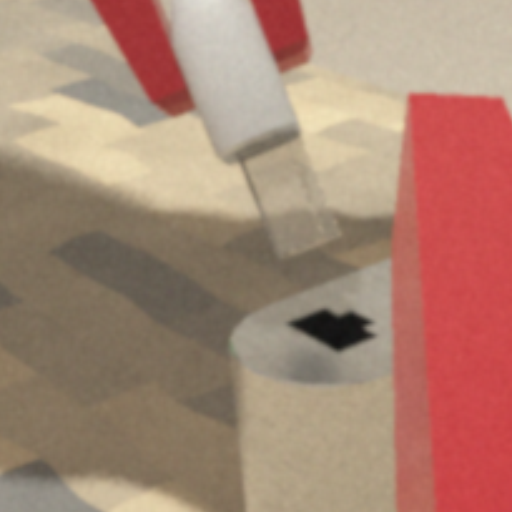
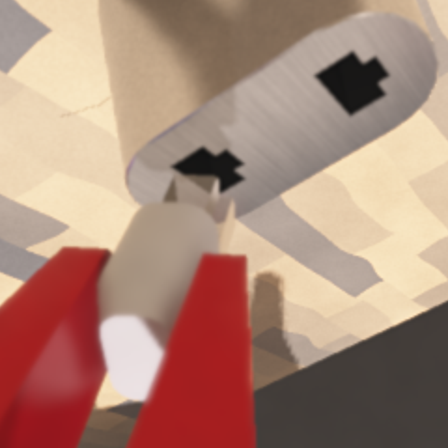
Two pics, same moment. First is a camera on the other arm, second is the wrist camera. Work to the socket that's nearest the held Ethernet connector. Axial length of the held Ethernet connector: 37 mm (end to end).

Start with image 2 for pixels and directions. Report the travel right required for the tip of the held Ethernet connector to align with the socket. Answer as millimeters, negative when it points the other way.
2.7
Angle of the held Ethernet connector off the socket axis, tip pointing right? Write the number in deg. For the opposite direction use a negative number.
16
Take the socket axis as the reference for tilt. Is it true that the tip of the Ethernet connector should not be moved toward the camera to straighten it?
No
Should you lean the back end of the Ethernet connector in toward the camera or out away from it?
away
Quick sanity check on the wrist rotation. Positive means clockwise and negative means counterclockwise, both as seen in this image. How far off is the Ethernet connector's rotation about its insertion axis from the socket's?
34°
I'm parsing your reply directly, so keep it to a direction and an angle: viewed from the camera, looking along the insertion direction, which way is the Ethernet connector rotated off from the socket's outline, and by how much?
clockwise 34°
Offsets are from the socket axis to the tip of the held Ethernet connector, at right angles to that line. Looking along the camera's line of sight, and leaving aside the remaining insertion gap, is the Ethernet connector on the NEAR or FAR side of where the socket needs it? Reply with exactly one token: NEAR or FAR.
NEAR
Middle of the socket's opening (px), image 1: (331, 329)
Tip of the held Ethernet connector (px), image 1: (302, 249)
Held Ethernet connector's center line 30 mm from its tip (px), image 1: (220, 44)
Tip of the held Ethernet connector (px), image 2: (199, 209)
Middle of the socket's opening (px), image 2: (209, 172)
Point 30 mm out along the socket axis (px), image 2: (243, 328)
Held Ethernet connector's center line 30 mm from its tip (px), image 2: (154, 323)
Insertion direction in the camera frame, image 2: [-0.24, -0.89, 0.39]
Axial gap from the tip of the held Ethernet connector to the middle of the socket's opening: 10.2 mm
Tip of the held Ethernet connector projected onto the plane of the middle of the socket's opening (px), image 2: (189, 158)
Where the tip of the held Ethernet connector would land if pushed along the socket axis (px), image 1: (307, 317)
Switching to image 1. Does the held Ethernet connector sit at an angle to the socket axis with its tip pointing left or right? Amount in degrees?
Right, 18 degrees
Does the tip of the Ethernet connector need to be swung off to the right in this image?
No.
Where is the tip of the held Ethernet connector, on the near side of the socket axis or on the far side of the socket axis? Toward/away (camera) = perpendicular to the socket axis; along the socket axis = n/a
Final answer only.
Far side
